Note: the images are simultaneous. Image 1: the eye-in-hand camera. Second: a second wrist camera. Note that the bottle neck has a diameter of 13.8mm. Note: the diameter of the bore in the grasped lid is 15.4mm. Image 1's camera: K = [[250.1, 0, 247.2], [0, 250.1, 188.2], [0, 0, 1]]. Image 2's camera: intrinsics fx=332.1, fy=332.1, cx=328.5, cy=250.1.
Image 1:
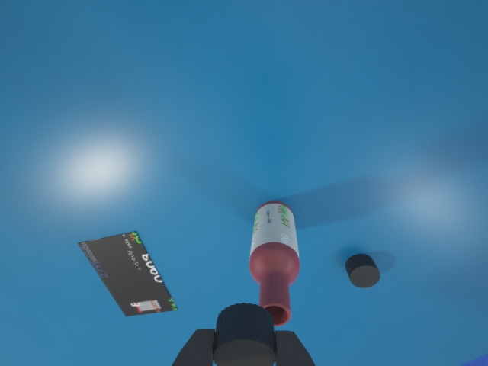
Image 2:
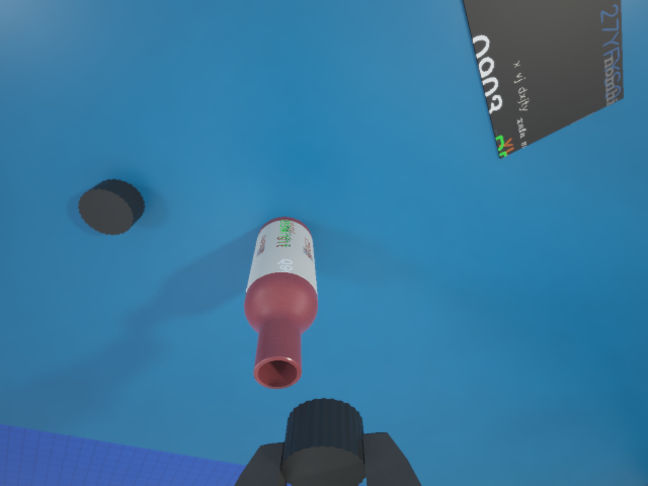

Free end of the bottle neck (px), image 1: [274, 315]
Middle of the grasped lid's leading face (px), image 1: [245, 321]
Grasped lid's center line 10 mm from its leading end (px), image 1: [244, 350]
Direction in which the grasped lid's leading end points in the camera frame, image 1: [0.01, -0.47, 0.88]
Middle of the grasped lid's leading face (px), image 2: [325, 423]
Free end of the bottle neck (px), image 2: [277, 374]
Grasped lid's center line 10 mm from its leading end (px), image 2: [324, 461]
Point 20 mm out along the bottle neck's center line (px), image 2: [273, 443]
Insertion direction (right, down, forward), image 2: [-0.09, -0.51, 0.86]
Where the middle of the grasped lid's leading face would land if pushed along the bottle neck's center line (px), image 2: [322, 387]
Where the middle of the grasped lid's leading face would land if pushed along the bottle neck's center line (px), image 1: [248, 296]
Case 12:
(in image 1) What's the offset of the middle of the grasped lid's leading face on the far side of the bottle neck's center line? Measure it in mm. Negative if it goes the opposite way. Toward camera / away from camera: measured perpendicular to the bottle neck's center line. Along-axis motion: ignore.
-9.6
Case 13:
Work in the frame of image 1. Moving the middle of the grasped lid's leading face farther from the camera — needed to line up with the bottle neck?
Yes
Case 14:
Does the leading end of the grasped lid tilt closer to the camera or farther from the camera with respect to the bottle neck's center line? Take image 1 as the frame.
Closer
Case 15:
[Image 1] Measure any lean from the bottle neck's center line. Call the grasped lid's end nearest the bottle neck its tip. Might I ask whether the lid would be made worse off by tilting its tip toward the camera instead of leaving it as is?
Yes
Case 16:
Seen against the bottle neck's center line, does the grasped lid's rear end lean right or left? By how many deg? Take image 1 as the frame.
Right, 5.0°
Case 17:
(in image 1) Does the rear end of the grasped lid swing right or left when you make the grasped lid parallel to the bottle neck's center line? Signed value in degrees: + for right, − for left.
-5.0
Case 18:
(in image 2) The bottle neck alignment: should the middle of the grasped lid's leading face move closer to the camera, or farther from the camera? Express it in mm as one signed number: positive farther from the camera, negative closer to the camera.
-6.9
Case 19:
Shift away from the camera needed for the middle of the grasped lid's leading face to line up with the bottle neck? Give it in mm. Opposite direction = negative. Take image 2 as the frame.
-6.9
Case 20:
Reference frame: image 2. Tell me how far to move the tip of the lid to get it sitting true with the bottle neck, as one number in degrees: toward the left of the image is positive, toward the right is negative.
5.6°
